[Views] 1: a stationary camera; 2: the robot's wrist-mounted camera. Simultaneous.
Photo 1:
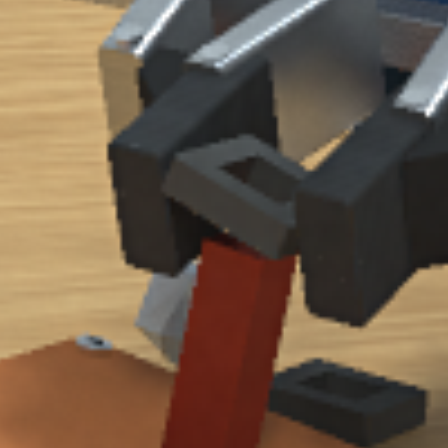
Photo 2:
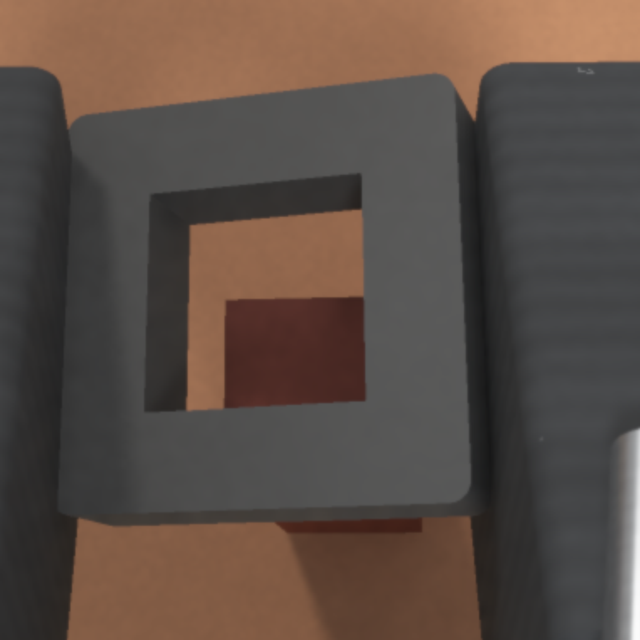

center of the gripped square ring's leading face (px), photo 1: [254, 214]
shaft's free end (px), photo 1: [251, 244]
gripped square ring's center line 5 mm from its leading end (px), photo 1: [266, 184]
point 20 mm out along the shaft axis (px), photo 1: [278, 113]
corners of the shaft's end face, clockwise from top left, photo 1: [203, 238], [240, 228], [299, 250], [262, 261]
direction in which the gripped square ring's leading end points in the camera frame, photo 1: [-0.25, 0.87, 0.41]
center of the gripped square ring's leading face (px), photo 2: [288, 318]
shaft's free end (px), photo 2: [314, 387]
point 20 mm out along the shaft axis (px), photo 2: [274, 307]
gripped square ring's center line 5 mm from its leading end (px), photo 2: [258, 296]
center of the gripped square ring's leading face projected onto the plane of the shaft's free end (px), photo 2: [298, 339]
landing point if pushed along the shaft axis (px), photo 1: [247, 249]

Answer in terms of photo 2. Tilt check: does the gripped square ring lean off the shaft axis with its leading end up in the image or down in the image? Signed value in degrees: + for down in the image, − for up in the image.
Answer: 1

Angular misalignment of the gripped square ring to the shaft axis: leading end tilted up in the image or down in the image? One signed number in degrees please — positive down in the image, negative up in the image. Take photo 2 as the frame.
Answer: 1

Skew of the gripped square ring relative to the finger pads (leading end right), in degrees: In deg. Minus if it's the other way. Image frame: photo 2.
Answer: 17

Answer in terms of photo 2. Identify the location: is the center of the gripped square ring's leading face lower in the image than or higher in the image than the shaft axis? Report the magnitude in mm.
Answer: 2.7 mm higher

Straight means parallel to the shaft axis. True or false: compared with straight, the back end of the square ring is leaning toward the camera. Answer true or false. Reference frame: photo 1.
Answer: true

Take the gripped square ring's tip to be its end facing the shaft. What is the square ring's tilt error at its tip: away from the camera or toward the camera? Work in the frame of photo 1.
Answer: The tip is off by 6° away from the camera.

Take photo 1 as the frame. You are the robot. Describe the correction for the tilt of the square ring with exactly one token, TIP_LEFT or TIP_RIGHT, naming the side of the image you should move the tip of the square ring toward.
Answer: TIP_RIGHT

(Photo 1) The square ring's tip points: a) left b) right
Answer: a
